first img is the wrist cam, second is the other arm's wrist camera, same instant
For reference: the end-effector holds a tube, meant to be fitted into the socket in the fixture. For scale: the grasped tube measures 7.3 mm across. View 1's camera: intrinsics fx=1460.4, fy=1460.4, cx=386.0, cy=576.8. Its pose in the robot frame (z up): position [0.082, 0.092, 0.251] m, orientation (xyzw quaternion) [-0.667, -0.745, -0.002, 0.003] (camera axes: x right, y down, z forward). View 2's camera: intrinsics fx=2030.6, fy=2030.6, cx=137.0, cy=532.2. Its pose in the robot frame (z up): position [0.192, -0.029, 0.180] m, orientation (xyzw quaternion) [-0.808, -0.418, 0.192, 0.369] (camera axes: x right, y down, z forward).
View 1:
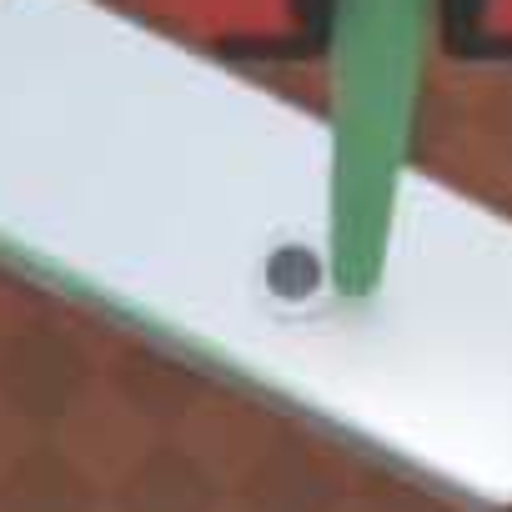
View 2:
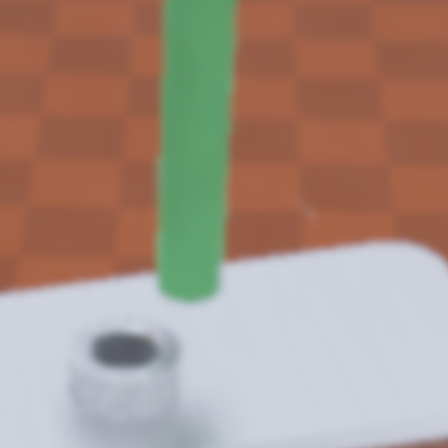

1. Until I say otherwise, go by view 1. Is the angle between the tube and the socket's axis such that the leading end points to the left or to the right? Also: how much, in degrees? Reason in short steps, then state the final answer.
Leading end at (356, 270)
50 mm back along its center line: (365, 164)
If it were straight, that would be at (349, 166)
The difference has a component of 15.8 px to the right
At about 9.82 px/mm, that's 15.8 / 9.82 = 1.6 mm
Its top leans asin(1.6 / 50) = 2° that way, so its leading end points to the left
Answer: left, 2 deg
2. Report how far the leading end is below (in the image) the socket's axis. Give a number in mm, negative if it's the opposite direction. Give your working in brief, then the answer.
Leading end at (356, 270), socket at (292, 271)
Gap along the axis ≈ 4.7 mm
Pushed straight in, it lands at (356, 277)
Its miss has a component of 5.9 px toward the bottom of the picture
Scale that way ≈ 7.18 px/mm
Offset = 5.9 / 7.18 = 0.8 mm
Answer: 0.8
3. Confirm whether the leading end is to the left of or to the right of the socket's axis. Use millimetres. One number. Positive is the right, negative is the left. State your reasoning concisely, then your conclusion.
Leading end at (356, 270), socket at (292, 271)
Gap along the axis ≈ 4.7 mm
Pushed straight in, it lands at (356, 277)
Its miss has a component of 63.8 px to the right
Scale that way ≈ 7.18 px/mm
Offset = 63.8 / 7.18 = 8.9 mm
Answer: 8.9
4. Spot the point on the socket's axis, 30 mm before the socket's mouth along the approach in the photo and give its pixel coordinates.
(278, 218)
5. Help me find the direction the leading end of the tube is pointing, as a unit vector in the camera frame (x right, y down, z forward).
[-0.04, 0.01, 1.00]
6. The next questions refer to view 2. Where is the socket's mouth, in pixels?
(124, 348)
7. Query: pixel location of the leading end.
(188, 285)
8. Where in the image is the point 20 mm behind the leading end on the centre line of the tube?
(195, 124)
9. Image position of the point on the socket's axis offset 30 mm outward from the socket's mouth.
(122, 106)
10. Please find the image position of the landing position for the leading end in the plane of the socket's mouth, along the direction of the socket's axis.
(188, 320)
